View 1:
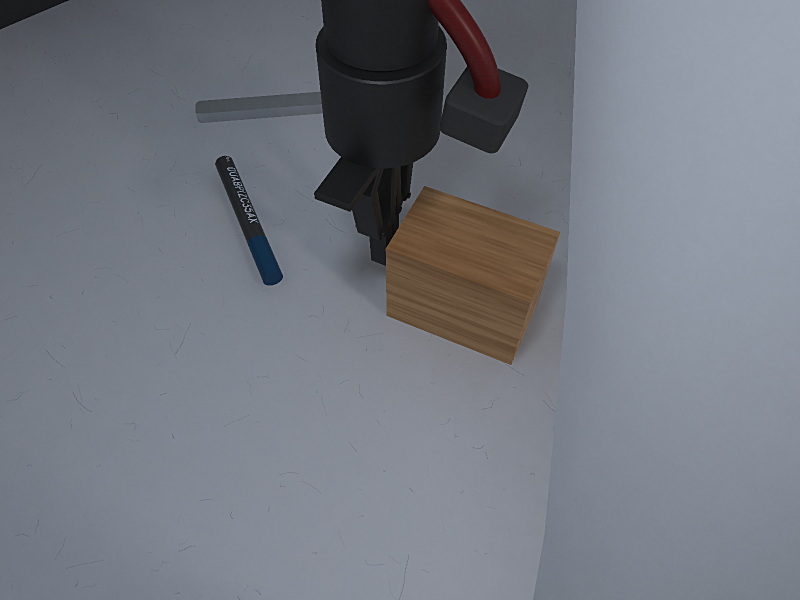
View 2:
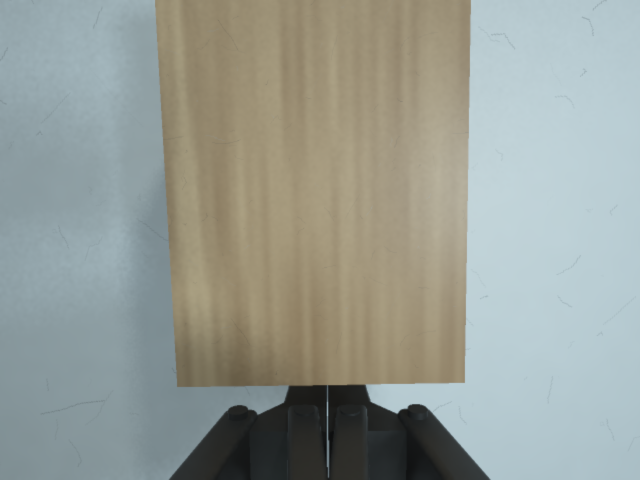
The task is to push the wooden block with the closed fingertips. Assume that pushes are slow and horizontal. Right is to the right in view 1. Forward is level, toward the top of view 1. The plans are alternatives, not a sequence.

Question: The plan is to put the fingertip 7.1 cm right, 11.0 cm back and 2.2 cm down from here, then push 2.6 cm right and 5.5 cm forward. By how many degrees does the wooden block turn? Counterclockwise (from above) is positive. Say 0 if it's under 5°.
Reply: 37

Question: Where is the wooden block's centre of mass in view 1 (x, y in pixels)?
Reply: (468, 276)

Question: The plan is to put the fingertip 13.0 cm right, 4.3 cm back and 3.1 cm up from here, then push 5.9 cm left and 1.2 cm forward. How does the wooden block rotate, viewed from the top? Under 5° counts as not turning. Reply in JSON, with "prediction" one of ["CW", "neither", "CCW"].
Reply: {"prediction": "neither"}

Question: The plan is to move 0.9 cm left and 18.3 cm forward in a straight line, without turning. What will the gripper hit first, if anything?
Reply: Nothing

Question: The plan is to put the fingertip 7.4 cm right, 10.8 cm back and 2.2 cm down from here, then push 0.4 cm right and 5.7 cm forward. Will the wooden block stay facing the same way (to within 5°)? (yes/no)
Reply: no

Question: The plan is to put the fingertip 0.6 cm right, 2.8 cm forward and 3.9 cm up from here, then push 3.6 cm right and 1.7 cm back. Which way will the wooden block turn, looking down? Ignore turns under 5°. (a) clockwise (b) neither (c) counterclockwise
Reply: a

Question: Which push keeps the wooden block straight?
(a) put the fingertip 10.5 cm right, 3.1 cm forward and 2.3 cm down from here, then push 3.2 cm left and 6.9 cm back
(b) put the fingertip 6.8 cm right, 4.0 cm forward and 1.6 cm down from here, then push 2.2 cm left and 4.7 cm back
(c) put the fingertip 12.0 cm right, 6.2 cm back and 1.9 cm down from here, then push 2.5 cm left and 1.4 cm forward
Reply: (c)

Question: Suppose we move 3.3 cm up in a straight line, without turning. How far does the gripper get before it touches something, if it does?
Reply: All the way

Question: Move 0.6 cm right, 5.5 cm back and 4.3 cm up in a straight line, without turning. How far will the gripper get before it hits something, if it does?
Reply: About 1.8 cm
